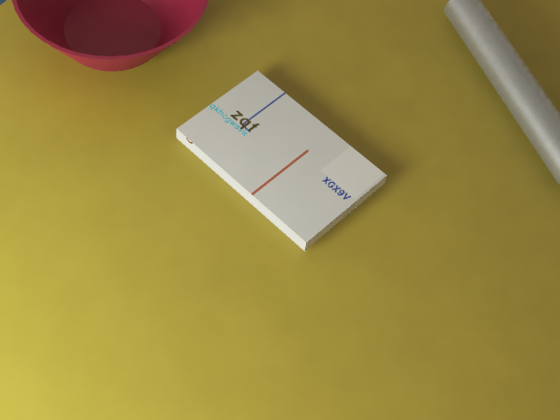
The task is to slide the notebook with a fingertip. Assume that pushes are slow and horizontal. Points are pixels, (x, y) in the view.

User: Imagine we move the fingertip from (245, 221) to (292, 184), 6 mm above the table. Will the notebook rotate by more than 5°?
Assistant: Yes.
